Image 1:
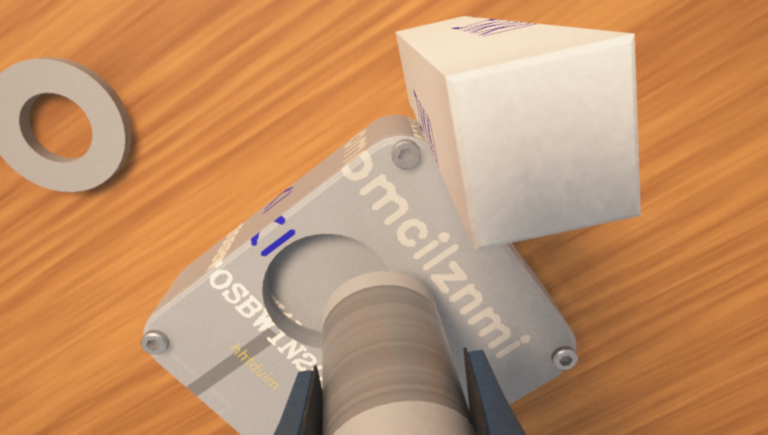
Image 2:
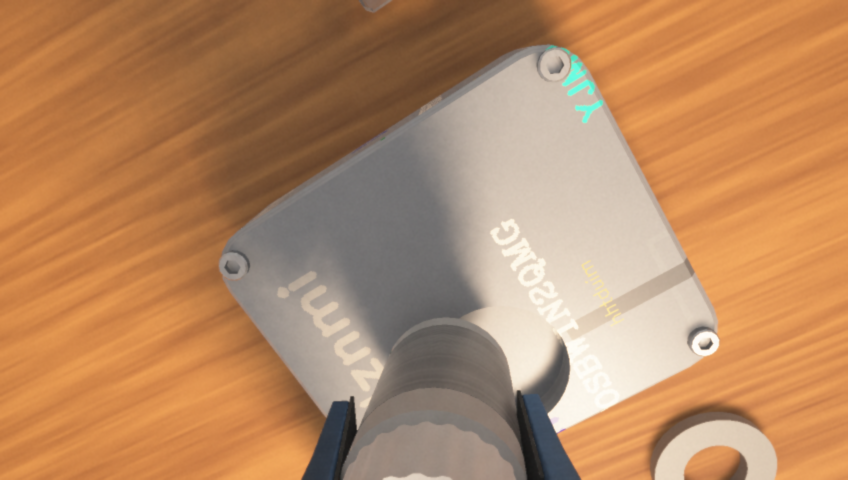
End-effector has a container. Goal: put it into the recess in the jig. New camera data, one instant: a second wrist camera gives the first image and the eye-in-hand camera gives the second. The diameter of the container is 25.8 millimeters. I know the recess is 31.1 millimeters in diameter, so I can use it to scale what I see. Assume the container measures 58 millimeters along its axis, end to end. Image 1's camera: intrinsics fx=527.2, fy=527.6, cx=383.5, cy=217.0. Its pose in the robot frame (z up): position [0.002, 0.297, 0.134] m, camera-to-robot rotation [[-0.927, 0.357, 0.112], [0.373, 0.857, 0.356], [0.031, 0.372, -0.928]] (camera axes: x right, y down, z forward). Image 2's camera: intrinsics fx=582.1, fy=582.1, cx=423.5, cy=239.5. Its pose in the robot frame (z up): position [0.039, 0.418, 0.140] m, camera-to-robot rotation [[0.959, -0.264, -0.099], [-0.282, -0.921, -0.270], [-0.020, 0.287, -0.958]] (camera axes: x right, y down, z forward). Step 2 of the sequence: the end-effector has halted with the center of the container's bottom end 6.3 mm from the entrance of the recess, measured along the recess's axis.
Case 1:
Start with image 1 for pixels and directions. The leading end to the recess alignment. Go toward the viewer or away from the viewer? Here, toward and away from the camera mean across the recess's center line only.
Toward
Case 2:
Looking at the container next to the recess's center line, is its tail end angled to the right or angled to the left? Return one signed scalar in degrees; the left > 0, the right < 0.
-5
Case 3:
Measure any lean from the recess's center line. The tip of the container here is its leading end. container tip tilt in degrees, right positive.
-5
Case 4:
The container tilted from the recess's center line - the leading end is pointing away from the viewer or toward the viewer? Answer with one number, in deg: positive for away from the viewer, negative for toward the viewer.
-7
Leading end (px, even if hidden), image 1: (378, 313)
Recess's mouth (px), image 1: (328, 294)
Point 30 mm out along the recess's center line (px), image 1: (317, 377)
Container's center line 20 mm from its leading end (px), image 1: (389, 379)
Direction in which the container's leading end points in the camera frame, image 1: [-0.11, -0.48, 0.87]
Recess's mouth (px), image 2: (499, 371)
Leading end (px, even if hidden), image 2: (447, 374)
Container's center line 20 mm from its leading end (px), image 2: (442, 418)
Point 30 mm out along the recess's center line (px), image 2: (517, 459)
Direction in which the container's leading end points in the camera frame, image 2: [0.09, -0.16, 0.98]
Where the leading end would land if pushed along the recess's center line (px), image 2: (447, 359)
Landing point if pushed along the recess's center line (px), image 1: (378, 298)
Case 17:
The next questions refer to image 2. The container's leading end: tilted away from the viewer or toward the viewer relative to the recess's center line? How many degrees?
8° away
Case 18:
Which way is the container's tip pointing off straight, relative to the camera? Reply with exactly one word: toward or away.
away
